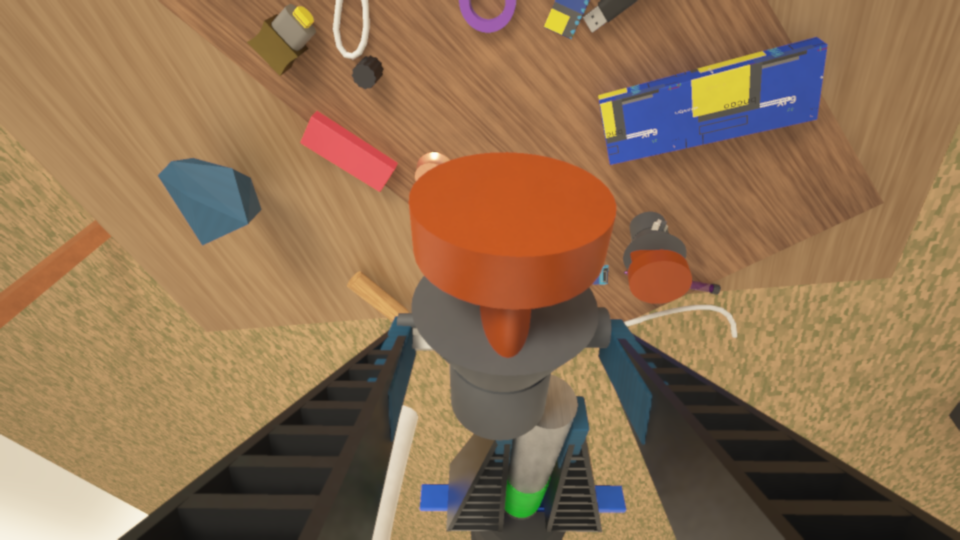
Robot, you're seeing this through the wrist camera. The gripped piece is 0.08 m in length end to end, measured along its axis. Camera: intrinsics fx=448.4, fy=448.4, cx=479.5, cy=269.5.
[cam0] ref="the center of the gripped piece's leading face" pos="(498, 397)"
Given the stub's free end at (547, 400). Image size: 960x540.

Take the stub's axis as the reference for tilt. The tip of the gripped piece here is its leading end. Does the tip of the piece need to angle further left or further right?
Further left

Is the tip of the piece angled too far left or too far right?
Too far right

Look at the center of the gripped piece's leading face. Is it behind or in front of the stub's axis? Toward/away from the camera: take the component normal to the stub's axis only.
in front

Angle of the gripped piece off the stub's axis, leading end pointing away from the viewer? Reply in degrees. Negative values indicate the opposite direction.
-8

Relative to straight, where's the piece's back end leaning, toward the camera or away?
It's leaning away from the camera.
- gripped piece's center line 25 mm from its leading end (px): (501, 349)
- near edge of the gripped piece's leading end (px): (486, 439)
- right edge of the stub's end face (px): (577, 407)
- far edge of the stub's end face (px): (551, 374)
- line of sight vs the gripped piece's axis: 36 deg
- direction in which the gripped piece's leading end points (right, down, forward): [-0.02, 0.78, 0.62]
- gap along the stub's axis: 3 mm
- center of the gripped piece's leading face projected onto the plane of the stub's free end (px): (497, 401)
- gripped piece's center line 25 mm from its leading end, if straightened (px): (502, 359)
